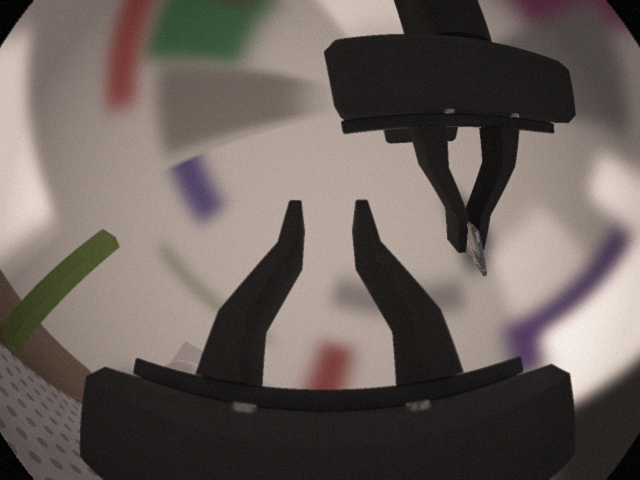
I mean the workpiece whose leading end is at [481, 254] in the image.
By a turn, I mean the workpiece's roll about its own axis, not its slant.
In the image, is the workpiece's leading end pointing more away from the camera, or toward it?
toward

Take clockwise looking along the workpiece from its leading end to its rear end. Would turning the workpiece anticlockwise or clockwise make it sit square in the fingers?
clockwise
